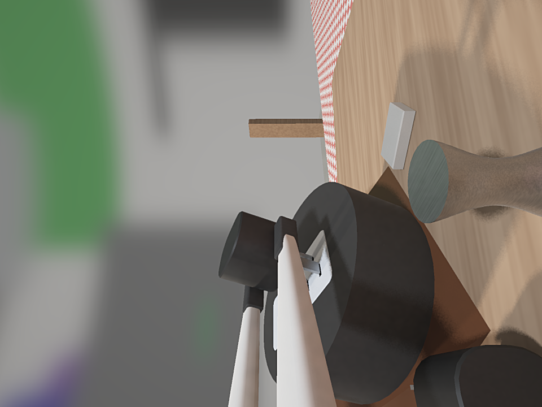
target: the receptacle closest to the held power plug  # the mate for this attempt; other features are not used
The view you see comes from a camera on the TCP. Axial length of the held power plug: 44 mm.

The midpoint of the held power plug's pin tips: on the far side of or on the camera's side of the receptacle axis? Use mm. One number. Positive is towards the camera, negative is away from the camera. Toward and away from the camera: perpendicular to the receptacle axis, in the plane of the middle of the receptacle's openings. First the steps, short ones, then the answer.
Leading end at (312, 269), receptacle at (312, 270)
Gap along the axis ≈ 0.2 mm
Pushed straight in, it lands at (312, 269)
Its miss has a component of 0.5 px away from the camera
Scale that way ≈ 0.8 px/mm
Offset = 0.5 / 0.8 = 0.6 mm
Final answer: -0.6
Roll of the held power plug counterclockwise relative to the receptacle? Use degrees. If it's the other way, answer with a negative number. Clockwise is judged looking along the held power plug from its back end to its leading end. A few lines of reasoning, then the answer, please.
Across its leading end, its midline runs from (305, 277) to (318, 259)
Matched to the receptacle, that would run from (305, 277) to (318, 259)
So it's rolled about 0°
Final answer: 0
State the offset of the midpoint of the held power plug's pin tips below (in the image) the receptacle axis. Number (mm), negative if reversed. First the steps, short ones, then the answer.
Leading end at (312, 269), receptacle at (312, 270)
Gap along the axis ≈ 0.2 mm
Pushed straight in, it lands at (312, 269)
Its miss has a component of 1.3 px up in the image
Scale that way ≈ 2.03 px/mm
Offset = 1.3 / 2.03 = 0.6 mm
Final answer: -0.6
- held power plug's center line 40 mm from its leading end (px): (236, 245)
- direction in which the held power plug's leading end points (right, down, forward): [0.92, 0.32, 0.21]
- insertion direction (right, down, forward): [0.92, 0.32, 0.21]
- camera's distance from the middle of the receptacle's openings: 16.1 cm
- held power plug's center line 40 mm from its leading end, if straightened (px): (236, 245)
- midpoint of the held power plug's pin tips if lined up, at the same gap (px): (312, 270)
